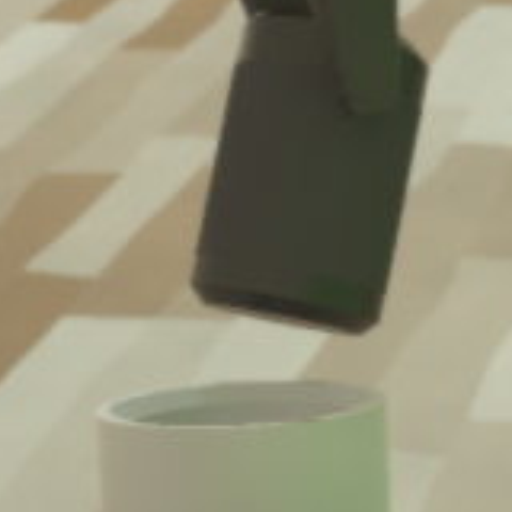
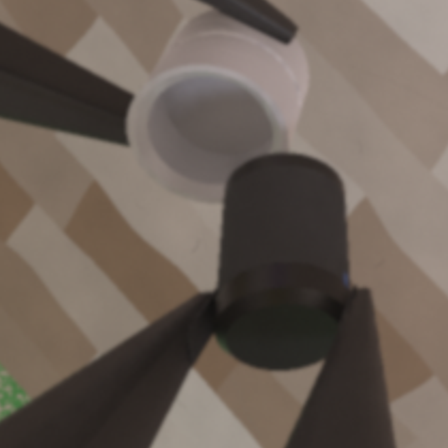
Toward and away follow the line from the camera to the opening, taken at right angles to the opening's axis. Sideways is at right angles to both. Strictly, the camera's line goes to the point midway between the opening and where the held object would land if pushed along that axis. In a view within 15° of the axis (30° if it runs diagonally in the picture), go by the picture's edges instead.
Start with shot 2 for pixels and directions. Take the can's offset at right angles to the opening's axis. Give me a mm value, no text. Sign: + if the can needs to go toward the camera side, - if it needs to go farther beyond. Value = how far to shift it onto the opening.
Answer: 1.1

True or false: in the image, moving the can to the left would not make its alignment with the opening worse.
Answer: True

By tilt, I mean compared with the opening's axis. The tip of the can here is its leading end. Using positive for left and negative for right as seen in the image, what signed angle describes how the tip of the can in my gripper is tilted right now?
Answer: 12°

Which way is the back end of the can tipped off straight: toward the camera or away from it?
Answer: The back end is tipped away from the camera.
